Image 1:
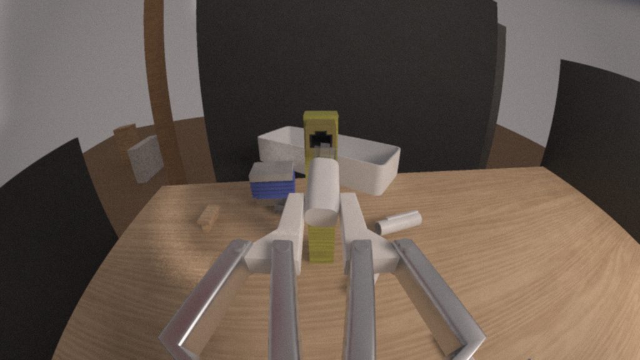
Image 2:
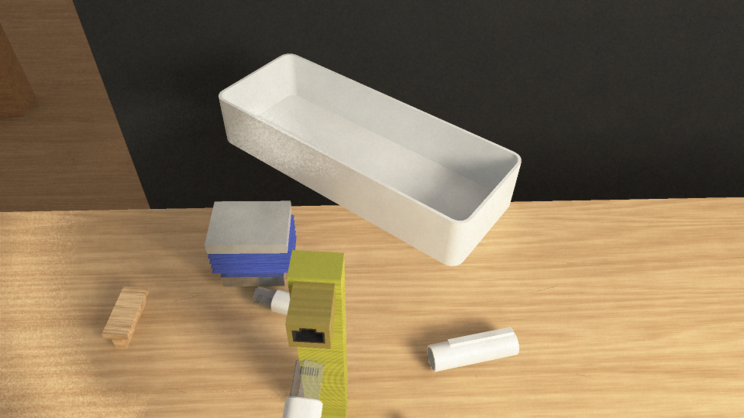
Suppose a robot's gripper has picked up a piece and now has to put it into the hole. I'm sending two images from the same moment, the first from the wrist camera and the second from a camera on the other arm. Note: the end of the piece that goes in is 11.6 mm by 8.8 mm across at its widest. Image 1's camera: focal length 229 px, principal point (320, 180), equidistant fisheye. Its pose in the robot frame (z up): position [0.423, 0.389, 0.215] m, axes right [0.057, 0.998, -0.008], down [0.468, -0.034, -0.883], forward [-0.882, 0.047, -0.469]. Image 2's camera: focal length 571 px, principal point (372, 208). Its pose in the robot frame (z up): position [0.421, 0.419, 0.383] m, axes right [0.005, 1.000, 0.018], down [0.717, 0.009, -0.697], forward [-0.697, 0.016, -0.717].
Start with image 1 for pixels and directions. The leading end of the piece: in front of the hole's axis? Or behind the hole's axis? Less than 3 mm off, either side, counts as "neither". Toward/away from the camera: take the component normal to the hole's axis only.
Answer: neither
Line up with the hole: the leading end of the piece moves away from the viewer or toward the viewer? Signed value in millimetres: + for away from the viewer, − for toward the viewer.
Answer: -2
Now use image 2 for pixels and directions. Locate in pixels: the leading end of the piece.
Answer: (310, 363)
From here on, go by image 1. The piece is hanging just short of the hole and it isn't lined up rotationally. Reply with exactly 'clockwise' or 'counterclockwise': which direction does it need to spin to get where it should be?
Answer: counterclockwise
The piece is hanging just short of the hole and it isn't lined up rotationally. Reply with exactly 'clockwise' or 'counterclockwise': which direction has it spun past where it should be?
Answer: clockwise
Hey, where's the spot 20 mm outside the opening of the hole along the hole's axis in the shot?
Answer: (320, 153)
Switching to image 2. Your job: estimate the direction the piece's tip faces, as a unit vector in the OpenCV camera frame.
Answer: [0.10, -0.85, 0.51]
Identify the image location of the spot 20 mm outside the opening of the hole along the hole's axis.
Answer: (301, 380)
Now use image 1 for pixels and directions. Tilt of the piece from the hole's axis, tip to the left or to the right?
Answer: right
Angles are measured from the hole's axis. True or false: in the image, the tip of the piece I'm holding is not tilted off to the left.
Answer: True
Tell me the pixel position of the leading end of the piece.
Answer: (324, 151)
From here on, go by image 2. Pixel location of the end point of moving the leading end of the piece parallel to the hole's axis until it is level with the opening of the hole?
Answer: (313, 340)
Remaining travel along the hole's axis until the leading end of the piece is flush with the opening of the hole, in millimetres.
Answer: 11 mm
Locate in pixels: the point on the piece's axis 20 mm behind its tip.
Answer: (302, 413)
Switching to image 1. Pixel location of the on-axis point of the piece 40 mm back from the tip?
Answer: (321, 203)
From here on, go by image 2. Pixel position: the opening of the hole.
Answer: (308, 337)
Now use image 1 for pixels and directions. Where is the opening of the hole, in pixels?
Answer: (320, 141)
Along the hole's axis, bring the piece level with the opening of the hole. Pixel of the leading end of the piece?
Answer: (324, 144)
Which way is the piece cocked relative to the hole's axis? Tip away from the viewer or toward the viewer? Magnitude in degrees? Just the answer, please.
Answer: toward, 13°
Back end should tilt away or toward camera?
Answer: toward
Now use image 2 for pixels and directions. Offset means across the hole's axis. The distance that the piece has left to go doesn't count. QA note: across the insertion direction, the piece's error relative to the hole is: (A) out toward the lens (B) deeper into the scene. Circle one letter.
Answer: B
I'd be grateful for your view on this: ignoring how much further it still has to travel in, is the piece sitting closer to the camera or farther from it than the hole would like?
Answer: farther
